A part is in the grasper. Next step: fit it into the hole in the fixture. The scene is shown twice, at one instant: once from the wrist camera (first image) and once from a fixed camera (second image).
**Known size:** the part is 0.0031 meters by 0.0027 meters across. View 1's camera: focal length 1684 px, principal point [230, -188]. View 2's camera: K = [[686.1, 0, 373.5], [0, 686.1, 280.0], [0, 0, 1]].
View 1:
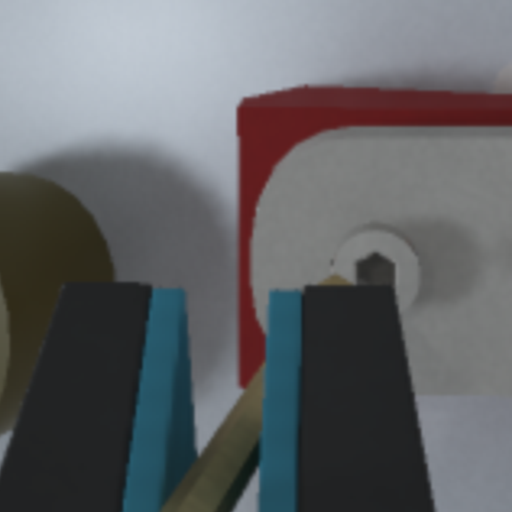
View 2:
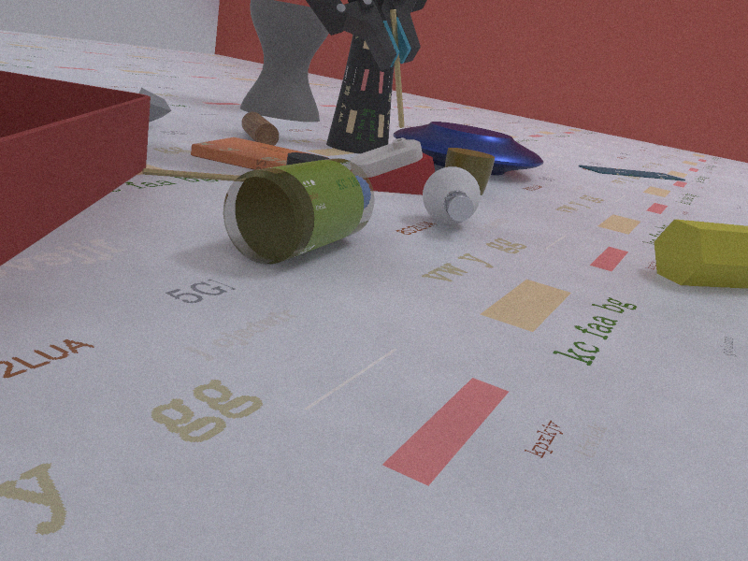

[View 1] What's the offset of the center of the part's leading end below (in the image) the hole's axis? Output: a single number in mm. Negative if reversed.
0.1

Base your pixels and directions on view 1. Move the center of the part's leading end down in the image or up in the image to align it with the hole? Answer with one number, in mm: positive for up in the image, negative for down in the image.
0.1

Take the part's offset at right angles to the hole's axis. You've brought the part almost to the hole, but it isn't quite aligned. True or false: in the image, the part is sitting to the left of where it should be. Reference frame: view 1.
True

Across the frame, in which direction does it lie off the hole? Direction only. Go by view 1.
left

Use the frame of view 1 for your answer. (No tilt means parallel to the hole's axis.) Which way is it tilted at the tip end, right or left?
right

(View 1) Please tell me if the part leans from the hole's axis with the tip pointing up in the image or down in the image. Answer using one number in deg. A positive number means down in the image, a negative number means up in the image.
0
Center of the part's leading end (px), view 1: [336, 292]
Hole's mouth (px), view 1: [376, 275]
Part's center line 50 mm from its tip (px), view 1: [207, 496]
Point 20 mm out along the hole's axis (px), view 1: [380, 332]
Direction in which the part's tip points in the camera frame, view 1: [0.20, 0.06, 0.98]
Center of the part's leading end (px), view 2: [401, 127]
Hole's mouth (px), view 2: [398, 140]
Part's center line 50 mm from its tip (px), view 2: [394, 33]
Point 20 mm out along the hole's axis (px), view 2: [391, 105]
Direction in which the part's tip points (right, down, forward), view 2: [0.09, 0.90, 0.42]
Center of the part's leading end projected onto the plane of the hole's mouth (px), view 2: [404, 138]
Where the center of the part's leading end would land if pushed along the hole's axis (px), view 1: [337, 275]
